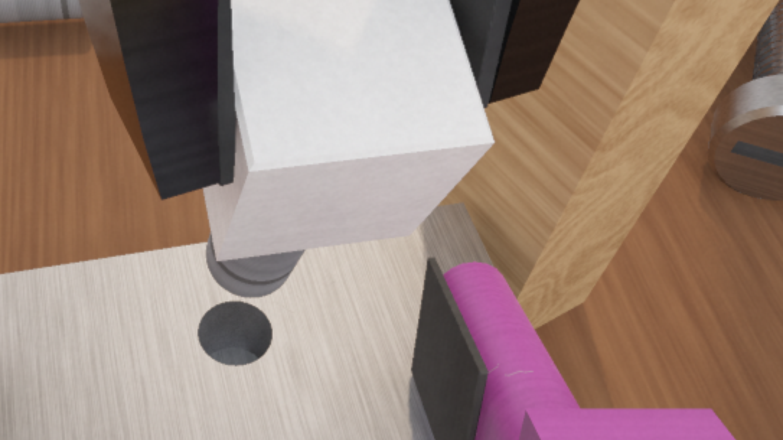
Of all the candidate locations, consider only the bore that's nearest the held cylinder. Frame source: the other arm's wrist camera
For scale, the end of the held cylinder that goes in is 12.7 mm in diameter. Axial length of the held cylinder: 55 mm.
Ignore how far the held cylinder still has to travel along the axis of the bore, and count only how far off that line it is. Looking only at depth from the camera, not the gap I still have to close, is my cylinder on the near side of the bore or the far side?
It's on the near side.
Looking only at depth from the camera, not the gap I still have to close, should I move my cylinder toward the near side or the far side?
Toward the far side.
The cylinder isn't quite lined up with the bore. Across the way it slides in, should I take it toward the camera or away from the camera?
away
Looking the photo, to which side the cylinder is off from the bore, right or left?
Right
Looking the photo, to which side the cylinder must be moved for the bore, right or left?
Left
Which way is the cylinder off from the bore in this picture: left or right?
right
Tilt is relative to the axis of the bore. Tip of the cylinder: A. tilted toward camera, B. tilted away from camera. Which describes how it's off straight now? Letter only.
B
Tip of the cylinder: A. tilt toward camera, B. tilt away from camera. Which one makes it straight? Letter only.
A
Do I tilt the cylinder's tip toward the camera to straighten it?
Yes.
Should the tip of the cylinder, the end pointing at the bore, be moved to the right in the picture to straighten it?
Yes
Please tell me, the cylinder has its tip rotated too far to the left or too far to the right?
Too far to the left.
